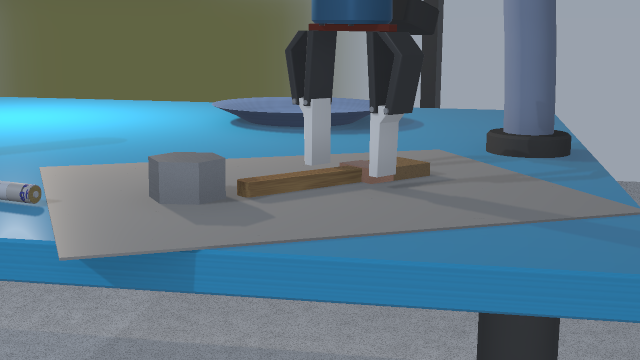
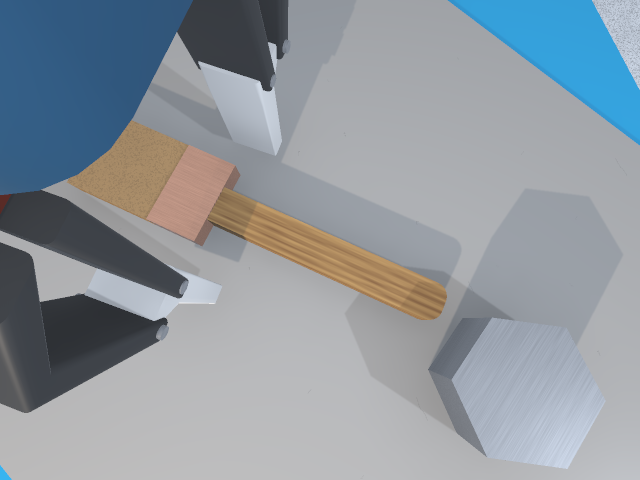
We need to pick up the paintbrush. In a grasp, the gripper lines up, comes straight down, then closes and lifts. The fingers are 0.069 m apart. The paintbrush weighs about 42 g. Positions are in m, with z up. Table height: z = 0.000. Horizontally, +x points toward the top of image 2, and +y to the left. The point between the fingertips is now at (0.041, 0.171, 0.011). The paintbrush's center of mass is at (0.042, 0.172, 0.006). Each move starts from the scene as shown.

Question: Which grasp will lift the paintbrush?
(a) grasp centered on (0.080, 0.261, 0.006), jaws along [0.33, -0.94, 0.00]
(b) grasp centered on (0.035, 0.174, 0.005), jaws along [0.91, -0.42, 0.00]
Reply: (b)

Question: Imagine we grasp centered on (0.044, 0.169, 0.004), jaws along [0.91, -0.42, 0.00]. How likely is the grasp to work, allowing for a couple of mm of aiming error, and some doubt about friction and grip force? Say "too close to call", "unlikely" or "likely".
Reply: likely

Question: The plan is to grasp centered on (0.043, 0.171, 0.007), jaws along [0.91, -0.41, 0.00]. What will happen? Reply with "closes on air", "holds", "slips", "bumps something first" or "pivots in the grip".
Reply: holds

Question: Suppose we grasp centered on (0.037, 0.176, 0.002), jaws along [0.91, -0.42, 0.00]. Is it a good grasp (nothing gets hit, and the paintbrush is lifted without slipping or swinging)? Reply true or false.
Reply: true

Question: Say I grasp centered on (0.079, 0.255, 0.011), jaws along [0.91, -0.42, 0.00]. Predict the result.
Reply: The fingers miss it, and close on air.

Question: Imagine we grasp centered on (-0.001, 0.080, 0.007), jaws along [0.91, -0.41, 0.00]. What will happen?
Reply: It's held firmly, and lifts cleanly.

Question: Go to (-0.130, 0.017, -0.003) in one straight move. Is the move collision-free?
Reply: No.

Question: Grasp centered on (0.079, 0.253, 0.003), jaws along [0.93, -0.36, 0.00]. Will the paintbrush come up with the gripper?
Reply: No

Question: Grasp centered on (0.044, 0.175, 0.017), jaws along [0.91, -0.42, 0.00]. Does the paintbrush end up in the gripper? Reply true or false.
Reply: false

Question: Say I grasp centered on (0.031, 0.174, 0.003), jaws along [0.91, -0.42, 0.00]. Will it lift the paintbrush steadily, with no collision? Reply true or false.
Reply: true
